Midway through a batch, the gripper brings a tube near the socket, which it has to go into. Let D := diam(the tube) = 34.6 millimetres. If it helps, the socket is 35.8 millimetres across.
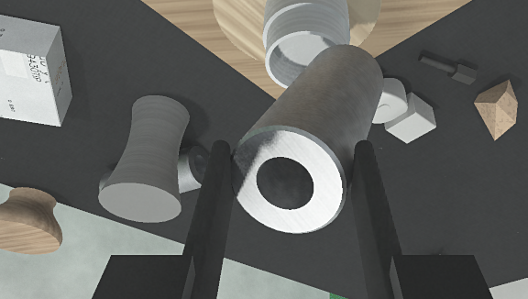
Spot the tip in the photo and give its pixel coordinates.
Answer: (344, 82)
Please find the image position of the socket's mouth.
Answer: (306, 63)
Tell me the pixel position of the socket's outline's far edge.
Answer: (308, 89)
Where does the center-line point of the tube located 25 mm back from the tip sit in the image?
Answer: (333, 101)
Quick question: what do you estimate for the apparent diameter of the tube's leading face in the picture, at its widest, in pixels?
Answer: 77
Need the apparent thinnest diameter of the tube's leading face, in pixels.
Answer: 73
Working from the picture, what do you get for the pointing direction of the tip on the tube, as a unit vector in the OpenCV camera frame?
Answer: [0.28, -0.43, 0.86]
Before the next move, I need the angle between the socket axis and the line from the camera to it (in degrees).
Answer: 44
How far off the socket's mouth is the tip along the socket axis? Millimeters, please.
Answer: 16.4 mm
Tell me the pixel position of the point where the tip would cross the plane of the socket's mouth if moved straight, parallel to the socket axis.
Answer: (342, 57)
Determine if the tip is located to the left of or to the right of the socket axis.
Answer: Right
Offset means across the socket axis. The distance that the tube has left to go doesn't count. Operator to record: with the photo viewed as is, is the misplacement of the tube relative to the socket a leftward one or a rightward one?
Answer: Rightward
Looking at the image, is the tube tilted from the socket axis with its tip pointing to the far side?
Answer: Yes
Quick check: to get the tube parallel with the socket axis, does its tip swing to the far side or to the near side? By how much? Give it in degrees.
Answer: 28° to the near side
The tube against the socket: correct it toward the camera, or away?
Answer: away
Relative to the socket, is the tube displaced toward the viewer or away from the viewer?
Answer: Toward the viewer
